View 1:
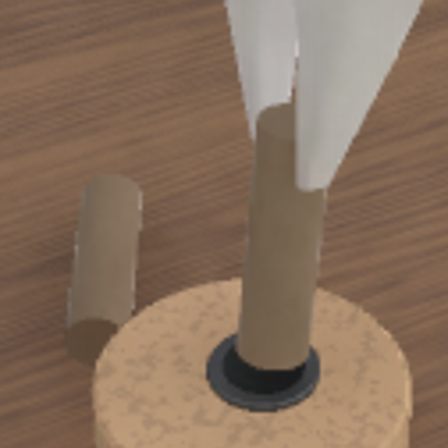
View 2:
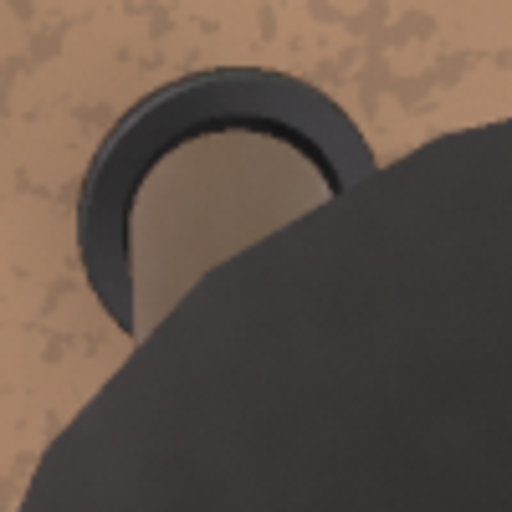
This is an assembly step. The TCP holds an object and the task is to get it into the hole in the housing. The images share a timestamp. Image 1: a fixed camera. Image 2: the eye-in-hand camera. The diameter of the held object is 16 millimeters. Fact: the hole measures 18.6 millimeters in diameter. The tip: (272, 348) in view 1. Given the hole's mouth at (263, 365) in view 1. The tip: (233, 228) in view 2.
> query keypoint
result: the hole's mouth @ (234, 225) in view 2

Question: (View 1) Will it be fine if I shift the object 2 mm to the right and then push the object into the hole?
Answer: Not yet. That move goes the wrong way. Tilt the object's tail end 5° to the left and 8° toward the viewer, pivoting on its tip. Shift the object 2 mm to the left. Then slide it straight in.
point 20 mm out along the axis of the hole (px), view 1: (263, 297)
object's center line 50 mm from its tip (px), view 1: (292, 151)
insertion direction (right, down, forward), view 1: [-0.03, 0.79, 0.61]
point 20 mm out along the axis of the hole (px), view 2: (294, 314)
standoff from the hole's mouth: 5 mm
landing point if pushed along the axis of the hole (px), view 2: (219, 207)
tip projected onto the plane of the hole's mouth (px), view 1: (272, 366)

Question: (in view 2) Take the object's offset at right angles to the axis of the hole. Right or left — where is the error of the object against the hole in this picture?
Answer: Left

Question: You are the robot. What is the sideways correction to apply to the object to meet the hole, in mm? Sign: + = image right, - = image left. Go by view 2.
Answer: +1 mm

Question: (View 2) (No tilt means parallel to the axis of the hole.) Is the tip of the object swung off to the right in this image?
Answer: Yes.
